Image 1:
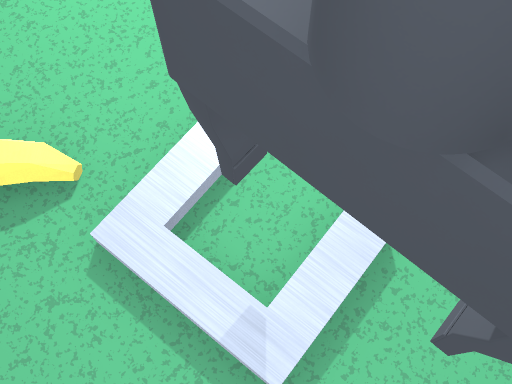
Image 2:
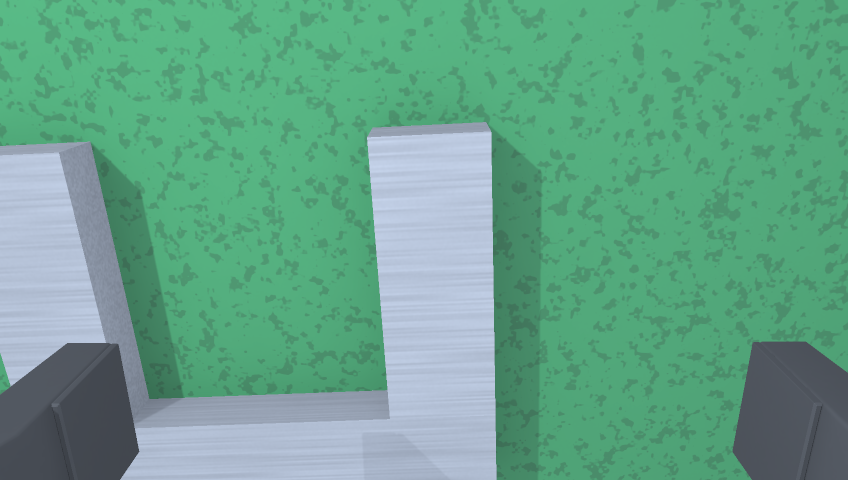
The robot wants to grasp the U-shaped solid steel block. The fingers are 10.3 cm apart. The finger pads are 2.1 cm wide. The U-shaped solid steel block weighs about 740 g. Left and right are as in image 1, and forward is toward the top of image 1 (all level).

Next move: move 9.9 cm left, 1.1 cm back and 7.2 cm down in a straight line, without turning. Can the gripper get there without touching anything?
No
